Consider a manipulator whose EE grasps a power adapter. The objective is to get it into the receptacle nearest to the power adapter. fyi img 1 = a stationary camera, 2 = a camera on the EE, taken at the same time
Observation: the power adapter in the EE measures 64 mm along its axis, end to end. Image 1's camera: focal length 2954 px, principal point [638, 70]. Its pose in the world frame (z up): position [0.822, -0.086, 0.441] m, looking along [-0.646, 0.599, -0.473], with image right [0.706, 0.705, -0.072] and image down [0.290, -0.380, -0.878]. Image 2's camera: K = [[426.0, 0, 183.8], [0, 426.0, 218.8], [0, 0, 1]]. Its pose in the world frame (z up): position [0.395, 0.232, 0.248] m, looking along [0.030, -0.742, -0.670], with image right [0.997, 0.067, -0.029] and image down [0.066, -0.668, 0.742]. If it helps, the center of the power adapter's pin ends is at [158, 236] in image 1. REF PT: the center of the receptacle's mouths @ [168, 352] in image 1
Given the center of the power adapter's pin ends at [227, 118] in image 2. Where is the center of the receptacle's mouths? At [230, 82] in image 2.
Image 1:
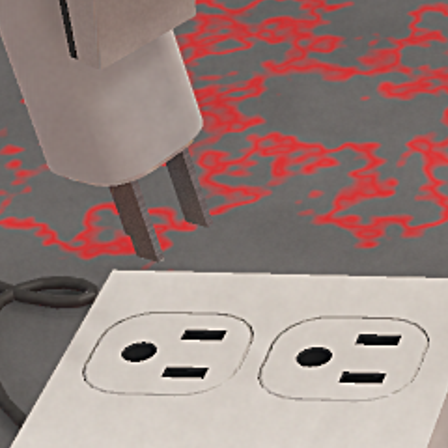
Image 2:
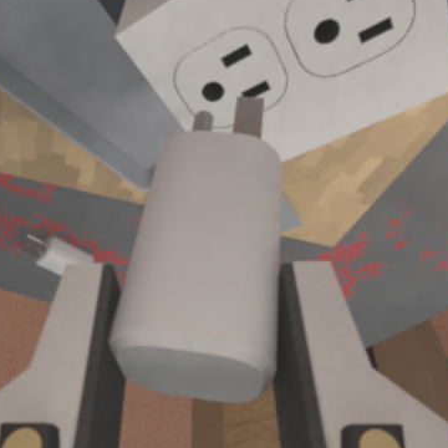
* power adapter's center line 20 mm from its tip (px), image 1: [126, 145]
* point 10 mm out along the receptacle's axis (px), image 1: [160, 308]
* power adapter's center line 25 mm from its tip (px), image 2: [216, 193]
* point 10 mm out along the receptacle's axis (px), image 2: [232, 101]
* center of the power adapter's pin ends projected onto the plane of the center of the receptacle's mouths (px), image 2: [224, 71]
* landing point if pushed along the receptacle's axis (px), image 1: [176, 340]
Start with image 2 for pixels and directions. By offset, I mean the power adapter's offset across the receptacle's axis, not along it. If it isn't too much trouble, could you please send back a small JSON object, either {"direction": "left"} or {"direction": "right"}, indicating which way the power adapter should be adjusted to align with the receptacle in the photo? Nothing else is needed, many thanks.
{"direction": "right"}
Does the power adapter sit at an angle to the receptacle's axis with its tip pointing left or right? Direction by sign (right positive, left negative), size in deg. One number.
8
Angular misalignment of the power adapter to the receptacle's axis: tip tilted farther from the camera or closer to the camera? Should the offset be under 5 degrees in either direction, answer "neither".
neither
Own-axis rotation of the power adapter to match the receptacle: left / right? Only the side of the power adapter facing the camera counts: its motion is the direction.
left
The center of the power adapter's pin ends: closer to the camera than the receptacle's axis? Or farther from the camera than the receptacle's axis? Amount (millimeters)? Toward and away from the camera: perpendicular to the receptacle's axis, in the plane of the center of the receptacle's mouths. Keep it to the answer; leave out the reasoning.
3.9 mm closer
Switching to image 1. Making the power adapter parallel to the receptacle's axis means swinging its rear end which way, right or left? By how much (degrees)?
8 degrees right
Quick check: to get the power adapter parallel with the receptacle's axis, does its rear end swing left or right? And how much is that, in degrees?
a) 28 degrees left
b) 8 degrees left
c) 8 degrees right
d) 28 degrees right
c
